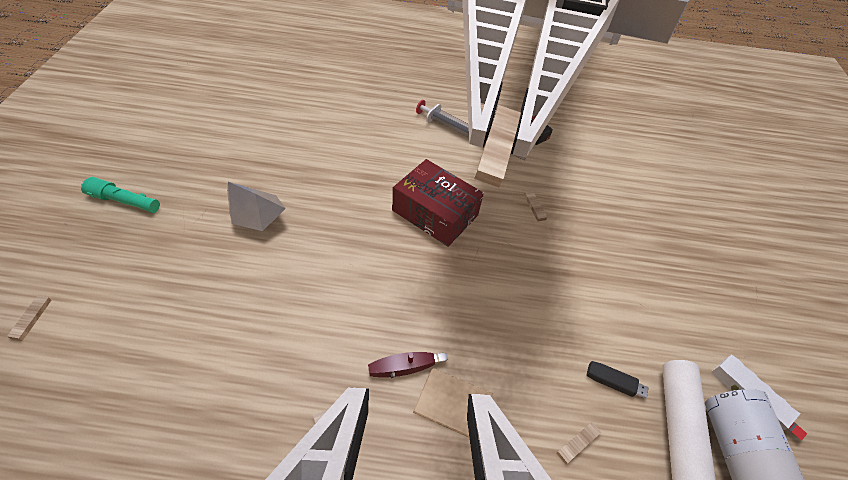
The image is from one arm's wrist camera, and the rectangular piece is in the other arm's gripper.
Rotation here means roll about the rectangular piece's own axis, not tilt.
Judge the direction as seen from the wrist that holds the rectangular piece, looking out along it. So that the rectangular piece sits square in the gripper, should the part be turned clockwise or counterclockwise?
clockwise
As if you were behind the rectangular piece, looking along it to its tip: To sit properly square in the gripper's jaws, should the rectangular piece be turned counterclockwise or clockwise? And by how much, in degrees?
clockwise, 7°
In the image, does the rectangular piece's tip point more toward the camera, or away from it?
toward
